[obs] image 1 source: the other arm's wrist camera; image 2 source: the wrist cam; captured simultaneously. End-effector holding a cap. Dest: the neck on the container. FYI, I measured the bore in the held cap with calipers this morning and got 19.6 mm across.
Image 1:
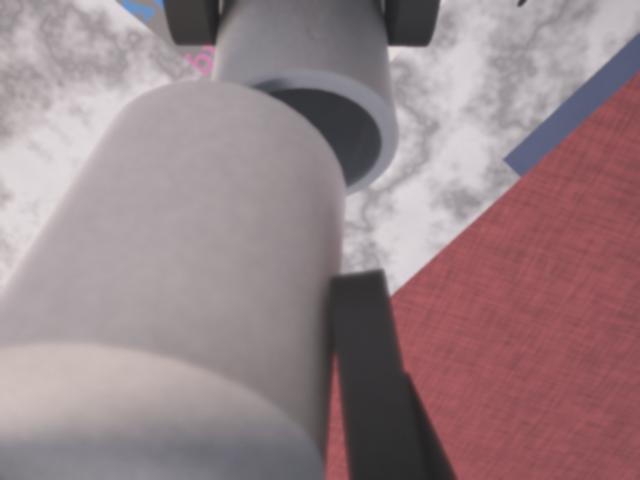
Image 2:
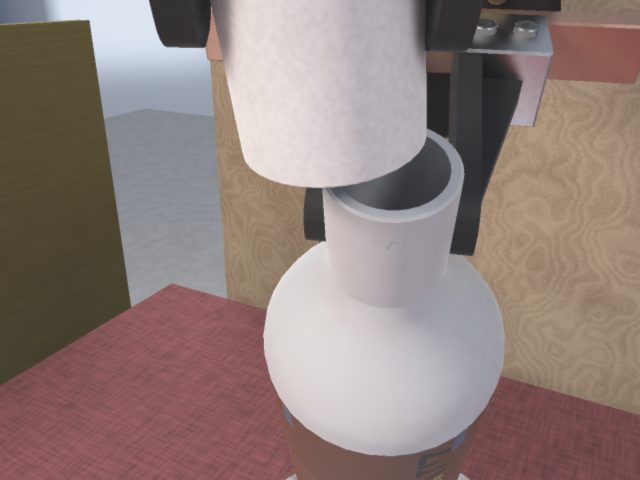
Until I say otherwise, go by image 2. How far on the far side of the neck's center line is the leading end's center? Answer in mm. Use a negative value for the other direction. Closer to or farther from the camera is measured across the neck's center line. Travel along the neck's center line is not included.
0.0
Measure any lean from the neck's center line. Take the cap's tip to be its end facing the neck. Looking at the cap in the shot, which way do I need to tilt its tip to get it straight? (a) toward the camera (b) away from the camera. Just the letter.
b
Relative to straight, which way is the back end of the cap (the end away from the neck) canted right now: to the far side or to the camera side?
Far side
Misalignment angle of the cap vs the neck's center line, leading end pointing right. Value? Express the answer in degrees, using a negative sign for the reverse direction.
+4
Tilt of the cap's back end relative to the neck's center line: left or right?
left
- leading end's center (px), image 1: [223, 192]
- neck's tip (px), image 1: [302, 148]
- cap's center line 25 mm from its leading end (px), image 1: [142, 439]
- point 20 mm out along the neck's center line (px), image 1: [303, 340]
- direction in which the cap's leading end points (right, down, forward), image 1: [0.08, -0.67, 0.74]
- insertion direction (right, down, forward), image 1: [-0.02, -0.83, 0.56]
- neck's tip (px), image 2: [392, 166]
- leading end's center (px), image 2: [333, 139]
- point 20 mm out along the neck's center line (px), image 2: [400, 28]
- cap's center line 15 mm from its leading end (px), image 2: [320, 18]
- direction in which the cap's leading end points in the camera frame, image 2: [0.11, 0.79, 0.60]
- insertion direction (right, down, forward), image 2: [0.05, 0.62, 0.78]
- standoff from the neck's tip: 4.7 mm
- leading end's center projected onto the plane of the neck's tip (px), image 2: [334, 166]
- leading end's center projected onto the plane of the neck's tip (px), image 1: [226, 154]
